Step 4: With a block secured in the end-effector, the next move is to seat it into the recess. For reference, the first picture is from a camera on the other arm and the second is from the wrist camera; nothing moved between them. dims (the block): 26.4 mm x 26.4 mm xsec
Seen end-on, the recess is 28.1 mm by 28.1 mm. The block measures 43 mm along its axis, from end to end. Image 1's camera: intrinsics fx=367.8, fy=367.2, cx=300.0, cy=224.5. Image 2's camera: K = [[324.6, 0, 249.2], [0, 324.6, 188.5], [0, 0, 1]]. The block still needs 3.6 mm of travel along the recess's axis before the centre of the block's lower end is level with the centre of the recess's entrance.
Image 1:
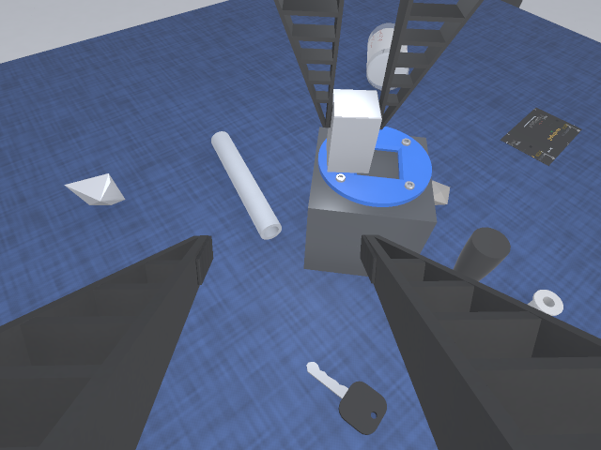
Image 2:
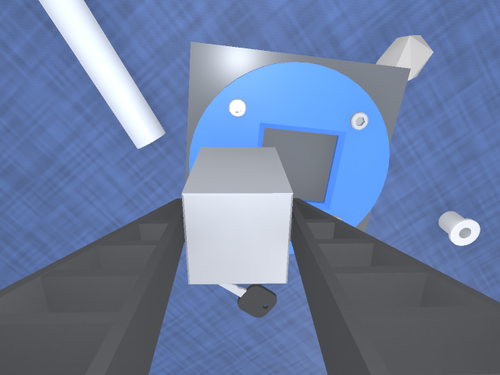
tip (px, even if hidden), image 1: [346, 158]
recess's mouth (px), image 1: [378, 160]
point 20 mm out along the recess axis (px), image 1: [384, 136]
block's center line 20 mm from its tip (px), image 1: [350, 134]
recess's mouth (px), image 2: [296, 168]
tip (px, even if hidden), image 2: [238, 181]
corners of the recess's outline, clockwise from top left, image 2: [264, 128], [340, 136], [325, 205], [255, 199]
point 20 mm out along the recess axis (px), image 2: [306, 188]
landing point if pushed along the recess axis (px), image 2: [238, 177]
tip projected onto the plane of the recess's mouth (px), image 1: [346, 162]
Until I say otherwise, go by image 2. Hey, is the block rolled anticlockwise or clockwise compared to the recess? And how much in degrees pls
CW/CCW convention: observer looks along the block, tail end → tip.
6° anticlockwise
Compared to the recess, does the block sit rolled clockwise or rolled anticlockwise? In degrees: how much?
6° anticlockwise
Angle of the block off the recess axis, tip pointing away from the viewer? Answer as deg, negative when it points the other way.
0
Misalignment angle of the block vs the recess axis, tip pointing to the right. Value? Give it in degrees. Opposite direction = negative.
0
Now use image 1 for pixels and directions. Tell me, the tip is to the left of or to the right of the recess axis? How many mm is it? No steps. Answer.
21 mm left
